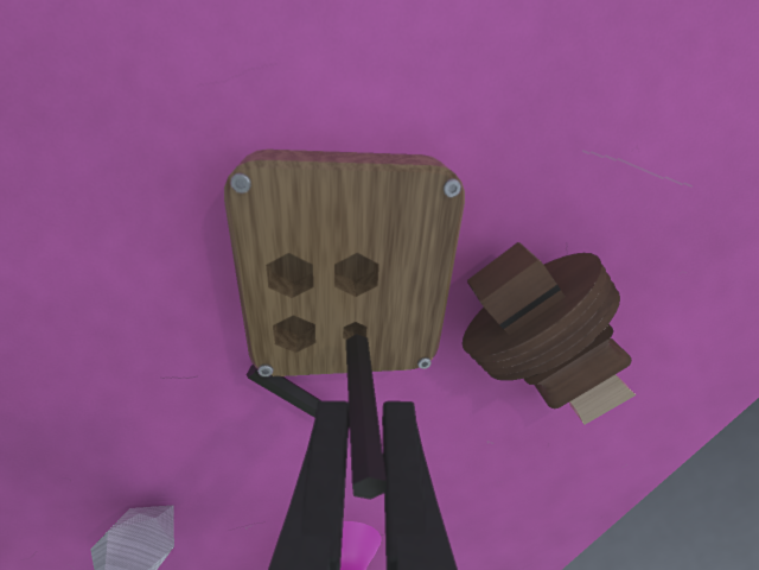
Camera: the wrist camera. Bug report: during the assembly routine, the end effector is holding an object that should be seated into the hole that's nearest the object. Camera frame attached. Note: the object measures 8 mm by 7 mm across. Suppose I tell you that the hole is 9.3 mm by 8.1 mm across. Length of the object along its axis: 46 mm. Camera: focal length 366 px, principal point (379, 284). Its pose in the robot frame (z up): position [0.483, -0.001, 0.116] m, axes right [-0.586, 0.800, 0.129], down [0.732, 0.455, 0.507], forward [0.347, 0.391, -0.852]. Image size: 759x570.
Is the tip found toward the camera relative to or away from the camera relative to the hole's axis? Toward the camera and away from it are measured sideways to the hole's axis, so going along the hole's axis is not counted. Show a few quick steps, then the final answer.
Tip at (357, 344), hole at (354, 332)
Gap along the axis ≈ 11.0 mm
Pushed straight in, it lands at (354, 322)
Its miss has a component of 9.5 px toward the camera
Scale that way ≈ 2.35 px/mm
Offset = 9.5 / 2.35 = 4.0 mm
Final answer: toward
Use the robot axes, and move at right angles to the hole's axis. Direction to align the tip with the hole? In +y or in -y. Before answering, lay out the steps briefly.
Move right ≈ -0.3 mm, along [-0.64, 0.77, 0.00]
Move away from the camera ≈ 4.0 mm, along [0.77, 0.64, 0.00]
y: -0.3 × 0.77 + 4.0 × 0.64 = 2.3 mm
Final answer: +y
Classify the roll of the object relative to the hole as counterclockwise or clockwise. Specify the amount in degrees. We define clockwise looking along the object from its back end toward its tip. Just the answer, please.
5° counterclockwise
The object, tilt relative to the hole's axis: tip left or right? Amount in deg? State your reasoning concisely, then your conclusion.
Tip at (357, 344)
30 mm back along its center line: (364, 424)
If it were straight, that would be at (366, 424)
The difference has a component of 2.6 px left
At about 4.16 px/mm, that's 2.6 / 4.16 = 0.6 mm
Its back end leans asin(0.6 / 30) = 1° that way, so its tip points right
Final answer: 1° right
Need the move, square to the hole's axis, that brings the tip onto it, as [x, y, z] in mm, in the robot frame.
[3.3, 2.3, 0.0]
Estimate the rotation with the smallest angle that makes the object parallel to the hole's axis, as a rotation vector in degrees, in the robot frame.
[-1, -1, 0]
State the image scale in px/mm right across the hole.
2.9
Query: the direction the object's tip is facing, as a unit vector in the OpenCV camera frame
[-0.11, -0.51, 0.85]
